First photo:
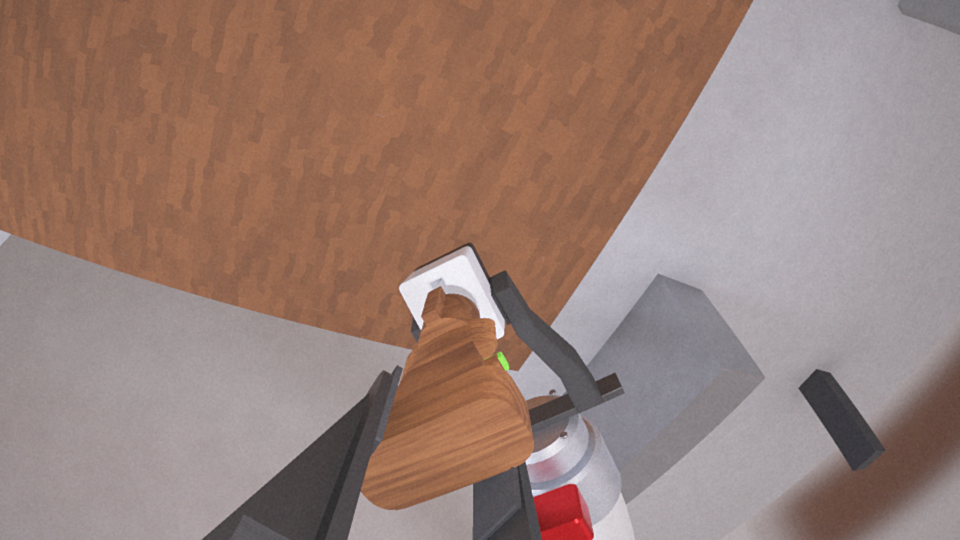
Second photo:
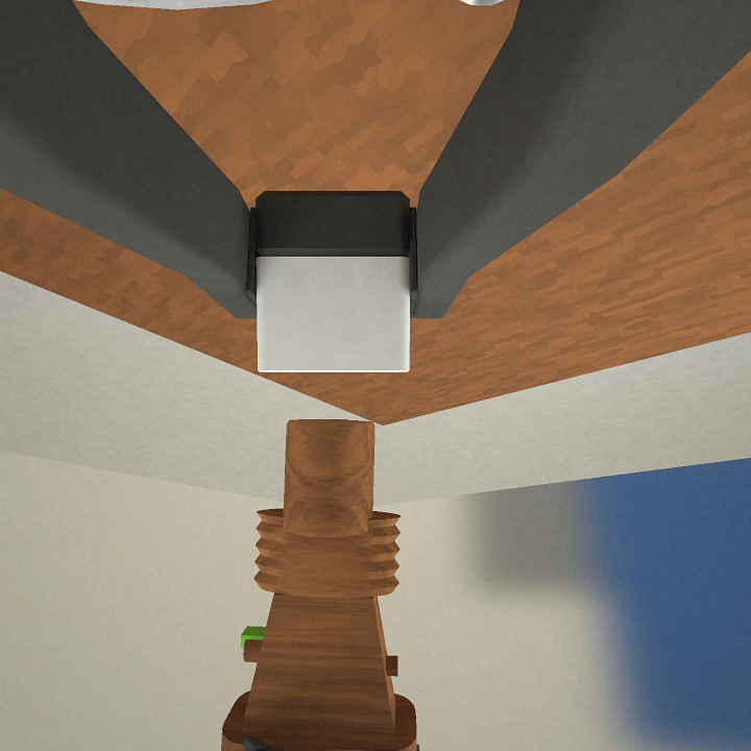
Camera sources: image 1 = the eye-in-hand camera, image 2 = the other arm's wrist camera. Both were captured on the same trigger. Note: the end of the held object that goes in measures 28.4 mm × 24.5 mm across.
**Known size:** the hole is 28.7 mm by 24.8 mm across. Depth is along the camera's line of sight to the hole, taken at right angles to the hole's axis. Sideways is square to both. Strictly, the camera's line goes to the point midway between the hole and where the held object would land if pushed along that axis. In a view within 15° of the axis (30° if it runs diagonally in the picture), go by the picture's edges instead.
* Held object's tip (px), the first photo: (452, 318)
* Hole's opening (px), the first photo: (451, 311)
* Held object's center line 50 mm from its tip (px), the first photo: (446, 374)
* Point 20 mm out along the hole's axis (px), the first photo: (445, 324)
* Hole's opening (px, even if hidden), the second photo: (340, 368)
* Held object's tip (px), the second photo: (331, 421)
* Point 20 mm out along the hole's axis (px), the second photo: (341, 440)
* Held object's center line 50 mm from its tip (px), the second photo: (325, 605)
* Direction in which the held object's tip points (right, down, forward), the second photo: [0.02, -1.00, 0.06]
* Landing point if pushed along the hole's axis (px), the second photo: (331, 368)
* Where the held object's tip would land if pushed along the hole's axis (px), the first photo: (456, 309)

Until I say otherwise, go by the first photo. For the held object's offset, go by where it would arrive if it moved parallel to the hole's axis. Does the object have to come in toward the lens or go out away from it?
out

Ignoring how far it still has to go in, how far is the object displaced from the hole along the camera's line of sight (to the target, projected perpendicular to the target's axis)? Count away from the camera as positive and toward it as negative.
-2 mm

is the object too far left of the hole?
no

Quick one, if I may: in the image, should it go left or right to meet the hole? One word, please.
left

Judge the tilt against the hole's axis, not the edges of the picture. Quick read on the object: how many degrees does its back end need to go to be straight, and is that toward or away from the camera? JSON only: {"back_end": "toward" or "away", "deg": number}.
{"back_end": "toward", "deg": 3}

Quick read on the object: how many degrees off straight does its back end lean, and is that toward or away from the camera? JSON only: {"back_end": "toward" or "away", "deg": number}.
{"back_end": "away", "deg": 3}

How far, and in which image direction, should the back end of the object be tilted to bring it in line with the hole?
6° to the left

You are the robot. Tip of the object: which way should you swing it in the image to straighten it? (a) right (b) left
a
